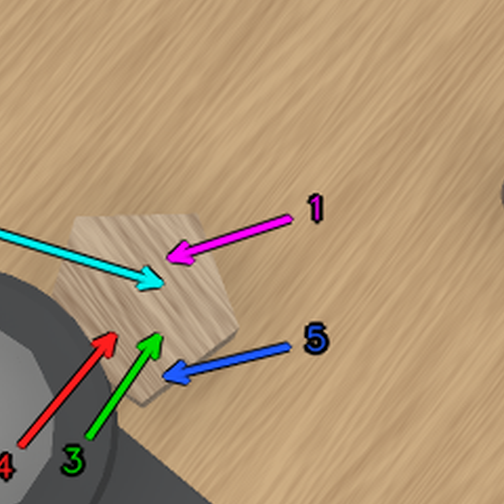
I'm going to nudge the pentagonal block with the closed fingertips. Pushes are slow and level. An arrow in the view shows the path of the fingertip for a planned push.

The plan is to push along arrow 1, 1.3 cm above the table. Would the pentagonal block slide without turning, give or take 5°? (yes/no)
no
